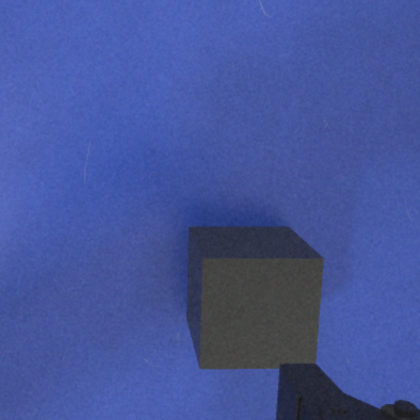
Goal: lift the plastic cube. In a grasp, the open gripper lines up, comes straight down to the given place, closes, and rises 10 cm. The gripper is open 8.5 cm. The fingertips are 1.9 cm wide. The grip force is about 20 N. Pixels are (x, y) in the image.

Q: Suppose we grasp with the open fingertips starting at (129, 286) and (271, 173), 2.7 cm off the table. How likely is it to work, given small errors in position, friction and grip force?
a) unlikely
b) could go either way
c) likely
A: a
